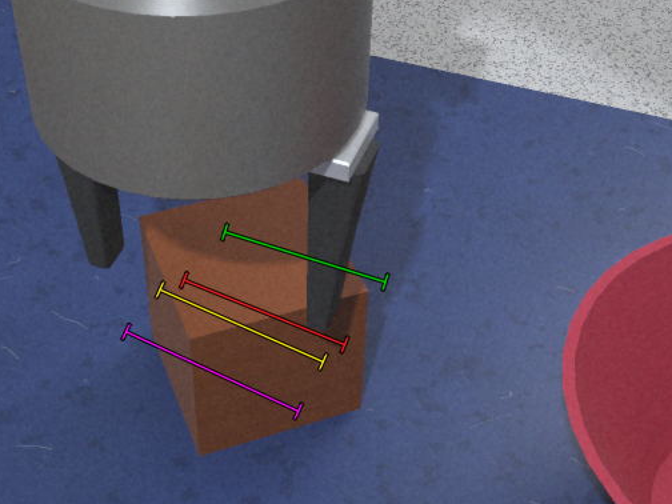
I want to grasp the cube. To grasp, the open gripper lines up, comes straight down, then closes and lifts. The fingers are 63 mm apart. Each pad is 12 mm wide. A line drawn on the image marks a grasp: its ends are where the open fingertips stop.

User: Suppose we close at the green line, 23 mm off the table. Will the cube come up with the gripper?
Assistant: No
